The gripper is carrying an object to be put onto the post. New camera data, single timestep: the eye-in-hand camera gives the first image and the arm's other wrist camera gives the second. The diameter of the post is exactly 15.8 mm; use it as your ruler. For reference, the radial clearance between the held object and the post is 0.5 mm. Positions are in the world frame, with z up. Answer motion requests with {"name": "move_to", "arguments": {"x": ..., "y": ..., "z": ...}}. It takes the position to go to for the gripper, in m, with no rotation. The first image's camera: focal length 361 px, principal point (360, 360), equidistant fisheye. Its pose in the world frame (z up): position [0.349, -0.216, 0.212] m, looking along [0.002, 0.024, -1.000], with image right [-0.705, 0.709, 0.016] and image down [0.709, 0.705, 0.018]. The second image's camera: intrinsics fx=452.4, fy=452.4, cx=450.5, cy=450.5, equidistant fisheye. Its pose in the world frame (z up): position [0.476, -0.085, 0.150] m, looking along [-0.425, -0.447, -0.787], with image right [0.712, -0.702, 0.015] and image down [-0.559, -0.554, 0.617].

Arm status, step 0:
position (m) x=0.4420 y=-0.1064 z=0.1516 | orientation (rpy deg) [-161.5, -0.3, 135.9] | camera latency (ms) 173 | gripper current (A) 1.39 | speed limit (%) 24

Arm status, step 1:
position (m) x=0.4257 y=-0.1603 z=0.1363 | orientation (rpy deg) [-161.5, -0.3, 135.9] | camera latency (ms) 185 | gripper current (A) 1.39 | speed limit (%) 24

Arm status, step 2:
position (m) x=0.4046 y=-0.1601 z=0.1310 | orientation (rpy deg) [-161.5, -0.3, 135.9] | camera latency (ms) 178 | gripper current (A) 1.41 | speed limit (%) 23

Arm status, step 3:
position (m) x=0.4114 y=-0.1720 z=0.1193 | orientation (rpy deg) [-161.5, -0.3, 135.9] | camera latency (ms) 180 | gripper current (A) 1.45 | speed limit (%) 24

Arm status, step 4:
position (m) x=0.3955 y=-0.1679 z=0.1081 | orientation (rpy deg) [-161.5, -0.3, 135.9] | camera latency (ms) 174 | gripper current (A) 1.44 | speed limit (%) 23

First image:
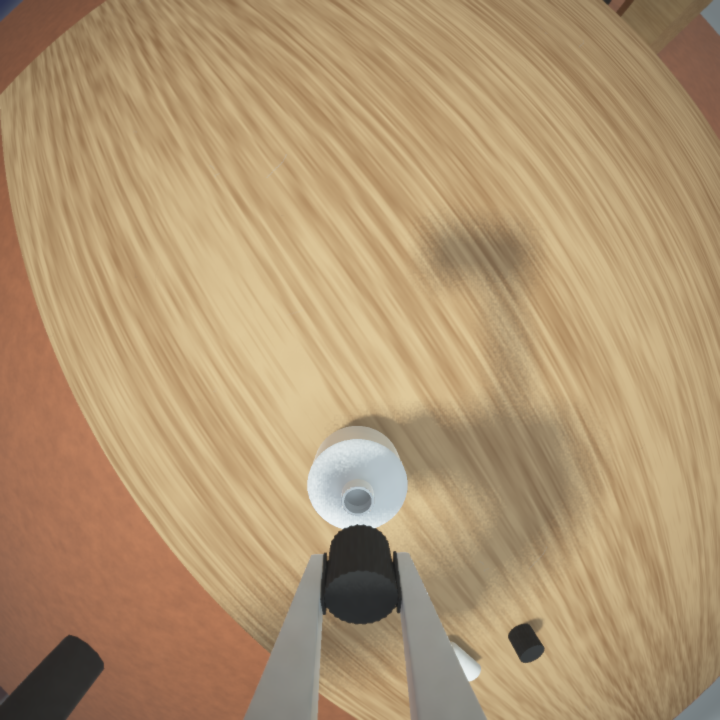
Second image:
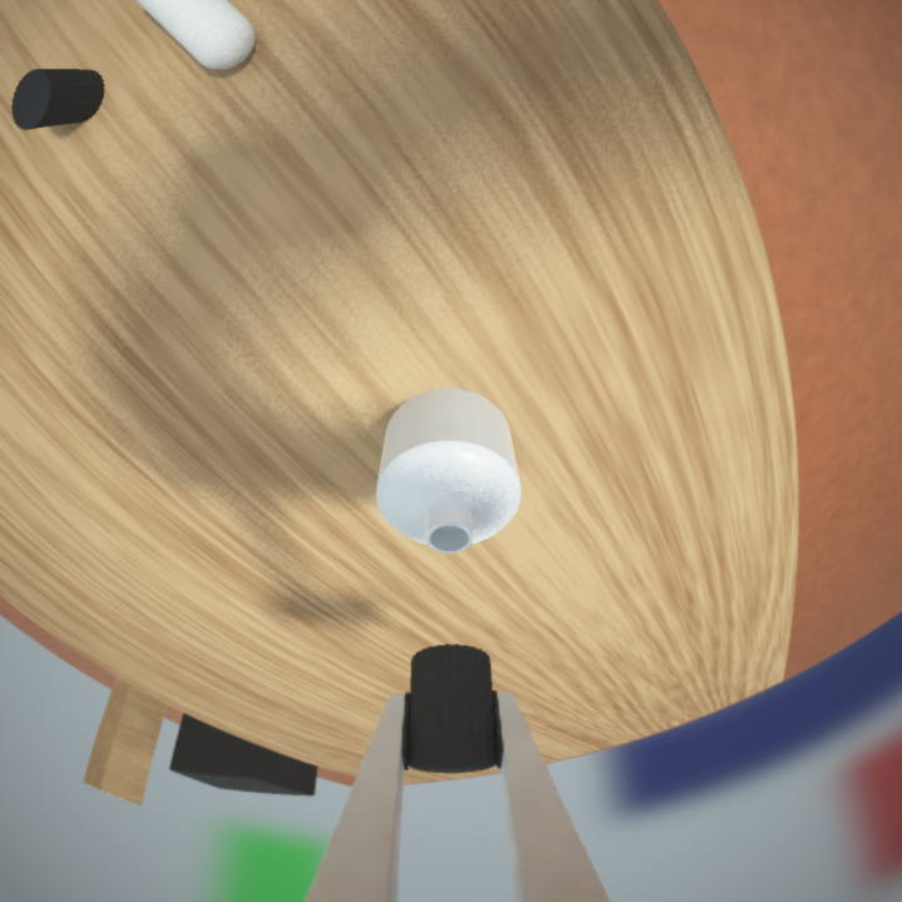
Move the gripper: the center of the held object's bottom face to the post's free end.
{"name": "move_to", "arguments": {"x": 0.3956, "y": -0.1681, "z": 0.0637}}
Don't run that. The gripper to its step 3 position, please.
{"name": "move_to", "arguments": {"x": 0.4114, "y": -0.1720, "z": 0.1193}}
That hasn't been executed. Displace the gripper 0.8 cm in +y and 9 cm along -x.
{"name": "move_to", "arguments": {"x": 0.3055, "y": -0.1599, "z": 0.1081}}
